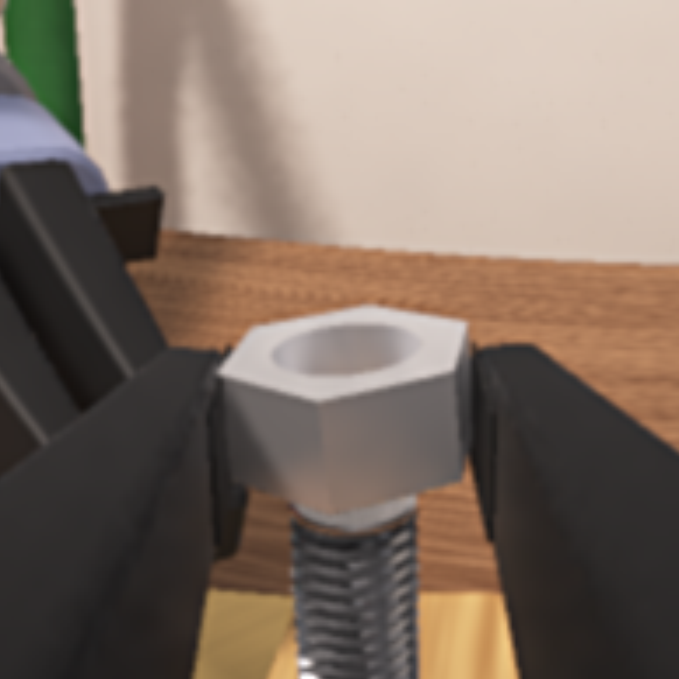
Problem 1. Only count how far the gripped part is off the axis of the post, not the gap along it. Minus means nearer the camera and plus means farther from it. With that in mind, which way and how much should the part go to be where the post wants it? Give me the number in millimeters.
+5.0 mm

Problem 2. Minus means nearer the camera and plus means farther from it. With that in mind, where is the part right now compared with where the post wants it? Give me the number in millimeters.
-5.0 mm

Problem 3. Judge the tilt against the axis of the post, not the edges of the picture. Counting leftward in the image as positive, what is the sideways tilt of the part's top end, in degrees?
4°

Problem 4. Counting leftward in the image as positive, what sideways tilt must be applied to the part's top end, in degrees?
-4°

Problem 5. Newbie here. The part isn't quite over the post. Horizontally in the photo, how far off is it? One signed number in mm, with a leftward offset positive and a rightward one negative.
-0.7 mm

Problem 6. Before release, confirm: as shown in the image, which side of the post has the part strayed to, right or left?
Right

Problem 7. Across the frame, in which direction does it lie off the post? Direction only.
right
